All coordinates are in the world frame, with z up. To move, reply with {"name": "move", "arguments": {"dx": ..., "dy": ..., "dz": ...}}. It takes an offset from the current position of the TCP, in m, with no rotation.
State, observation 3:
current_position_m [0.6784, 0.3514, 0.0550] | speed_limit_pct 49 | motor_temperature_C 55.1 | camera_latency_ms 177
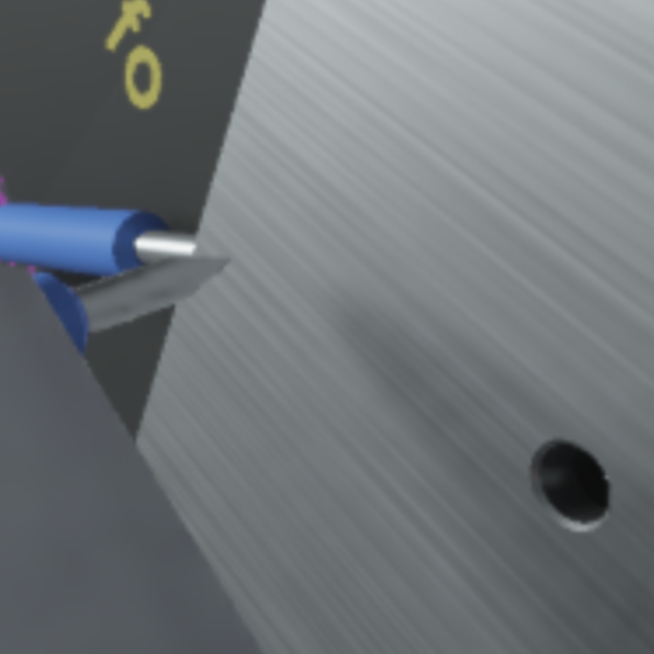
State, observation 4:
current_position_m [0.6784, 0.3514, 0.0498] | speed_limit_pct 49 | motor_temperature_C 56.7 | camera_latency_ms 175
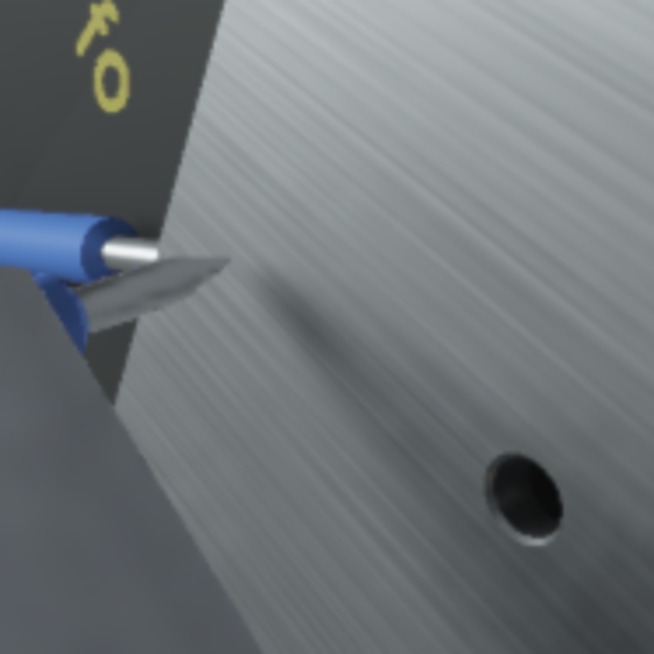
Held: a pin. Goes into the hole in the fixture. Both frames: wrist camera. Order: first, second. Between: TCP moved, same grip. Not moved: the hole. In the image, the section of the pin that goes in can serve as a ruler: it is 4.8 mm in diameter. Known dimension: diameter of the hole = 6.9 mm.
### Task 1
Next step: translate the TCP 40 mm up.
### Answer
{"name": "move", "arguments": {"dx": 0.0000, "dy": 0.0000, "dz": 0.0400}}

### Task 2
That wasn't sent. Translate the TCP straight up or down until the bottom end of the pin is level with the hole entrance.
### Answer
{"name": "move", "arguments": {"dx": 0.0000, "dy": 0.0000, "dz": -0.0017}}

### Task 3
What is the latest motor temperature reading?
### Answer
56.7 C
